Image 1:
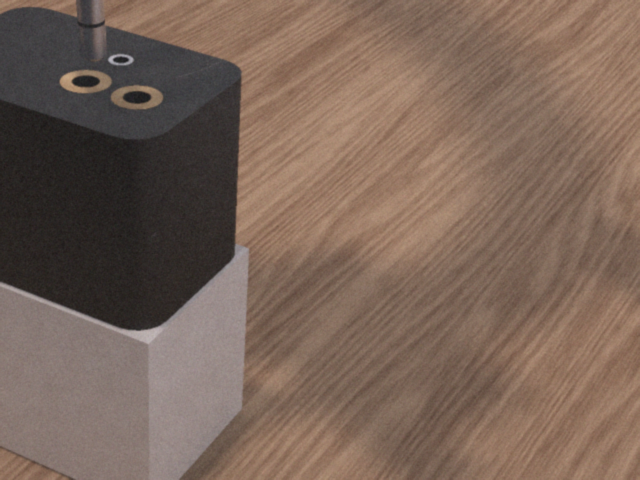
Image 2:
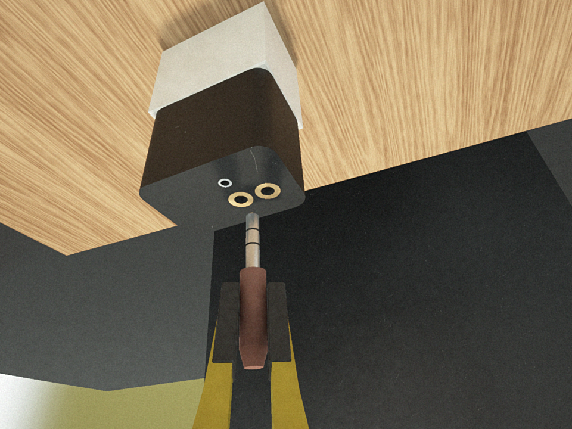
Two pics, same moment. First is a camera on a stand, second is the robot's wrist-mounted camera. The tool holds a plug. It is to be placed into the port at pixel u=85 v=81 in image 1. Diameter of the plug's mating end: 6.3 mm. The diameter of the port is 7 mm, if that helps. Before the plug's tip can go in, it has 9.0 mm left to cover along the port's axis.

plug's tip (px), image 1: [93, 57]
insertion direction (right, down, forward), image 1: [-0.07, 0.83, 0.55]
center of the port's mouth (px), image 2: [240, 199]
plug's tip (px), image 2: [252, 214]
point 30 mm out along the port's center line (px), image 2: [239, 252]
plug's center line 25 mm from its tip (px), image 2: [252, 261]
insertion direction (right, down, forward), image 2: [-0.05, -0.83, 0.56]
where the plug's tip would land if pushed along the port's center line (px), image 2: [252, 200]
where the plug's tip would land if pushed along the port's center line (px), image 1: [94, 91]
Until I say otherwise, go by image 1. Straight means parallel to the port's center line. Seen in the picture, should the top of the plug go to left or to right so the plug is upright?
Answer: right
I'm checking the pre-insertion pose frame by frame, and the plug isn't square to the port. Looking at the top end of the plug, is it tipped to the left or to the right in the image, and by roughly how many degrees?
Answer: To the left, about 2°
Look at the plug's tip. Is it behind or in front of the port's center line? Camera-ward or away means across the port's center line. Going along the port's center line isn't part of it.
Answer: in front
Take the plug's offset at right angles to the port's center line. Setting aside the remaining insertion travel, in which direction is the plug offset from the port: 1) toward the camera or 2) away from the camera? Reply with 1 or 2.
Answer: 1
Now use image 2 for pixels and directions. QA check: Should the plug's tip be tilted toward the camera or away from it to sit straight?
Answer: The tip should be tilted 2° away from the camera.
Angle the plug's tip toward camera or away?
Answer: away
